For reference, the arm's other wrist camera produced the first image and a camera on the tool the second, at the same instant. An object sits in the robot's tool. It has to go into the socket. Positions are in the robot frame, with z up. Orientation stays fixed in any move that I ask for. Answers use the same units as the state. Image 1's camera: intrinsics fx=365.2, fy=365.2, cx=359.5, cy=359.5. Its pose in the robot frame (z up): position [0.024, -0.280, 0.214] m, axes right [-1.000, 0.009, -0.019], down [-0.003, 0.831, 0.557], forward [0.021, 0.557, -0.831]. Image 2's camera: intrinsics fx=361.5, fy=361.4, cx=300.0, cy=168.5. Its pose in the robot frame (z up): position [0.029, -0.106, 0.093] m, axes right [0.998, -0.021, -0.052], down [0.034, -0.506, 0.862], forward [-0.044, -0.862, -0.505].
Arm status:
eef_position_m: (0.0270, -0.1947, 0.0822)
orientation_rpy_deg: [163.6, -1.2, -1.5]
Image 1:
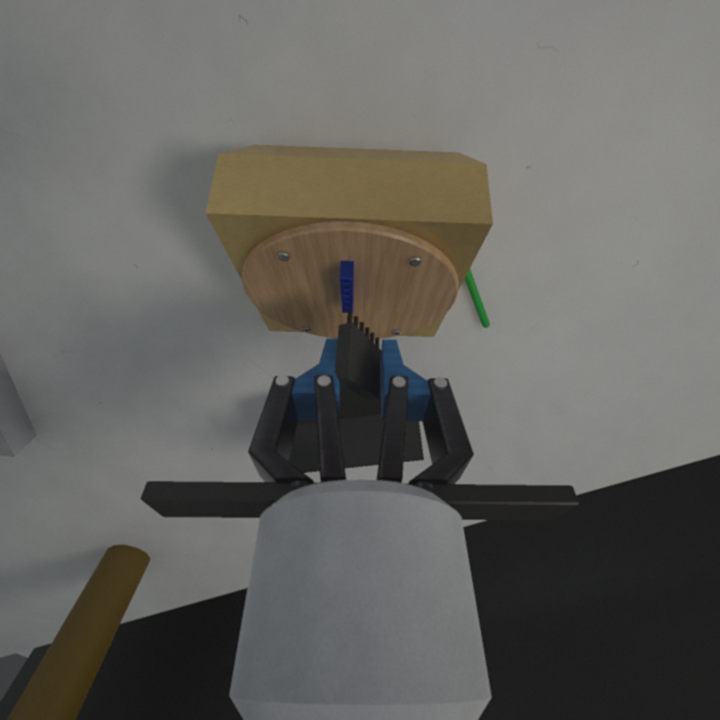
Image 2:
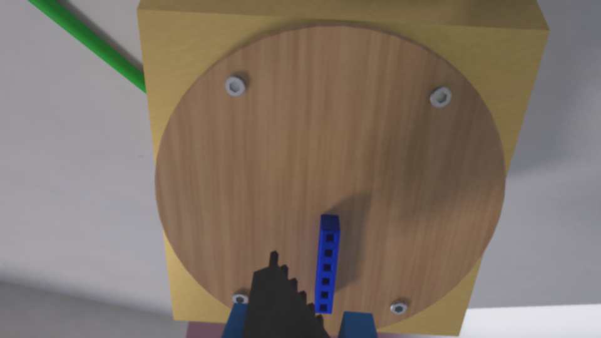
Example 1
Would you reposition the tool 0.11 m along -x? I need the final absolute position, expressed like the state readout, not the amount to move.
(-0.0830, -0.1947, 0.0822)
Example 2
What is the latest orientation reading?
[163.6, -1.2, -1.5]
